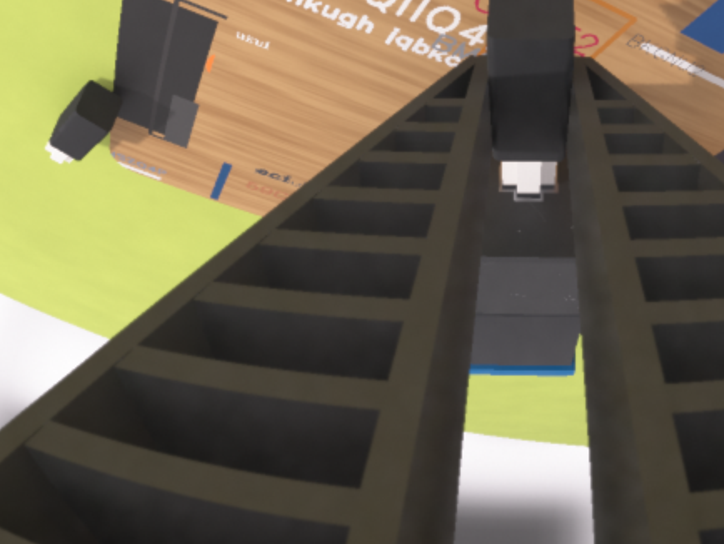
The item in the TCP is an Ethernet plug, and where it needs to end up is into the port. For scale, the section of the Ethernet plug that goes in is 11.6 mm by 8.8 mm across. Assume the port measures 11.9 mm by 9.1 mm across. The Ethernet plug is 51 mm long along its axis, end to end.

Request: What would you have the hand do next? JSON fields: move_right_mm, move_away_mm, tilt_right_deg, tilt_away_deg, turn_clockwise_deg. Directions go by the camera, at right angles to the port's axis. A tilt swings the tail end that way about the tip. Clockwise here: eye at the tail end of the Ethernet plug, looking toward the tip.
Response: {"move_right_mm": 0.0, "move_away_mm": -0.1, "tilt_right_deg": 0, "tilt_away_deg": -2, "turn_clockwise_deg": 0}
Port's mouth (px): (528, 176)
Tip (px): (528, 172)
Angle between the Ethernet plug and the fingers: 62.5 degrees
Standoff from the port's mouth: 2 mm
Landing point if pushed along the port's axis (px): (528, 176)
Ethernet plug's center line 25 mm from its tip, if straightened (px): (529, 109)
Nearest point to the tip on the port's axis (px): (528, 173)
